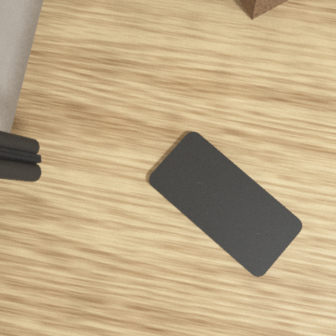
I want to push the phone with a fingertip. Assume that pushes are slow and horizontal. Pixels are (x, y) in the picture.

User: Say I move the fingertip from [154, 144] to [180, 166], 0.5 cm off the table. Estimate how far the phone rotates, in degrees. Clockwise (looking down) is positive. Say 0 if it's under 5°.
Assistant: 0
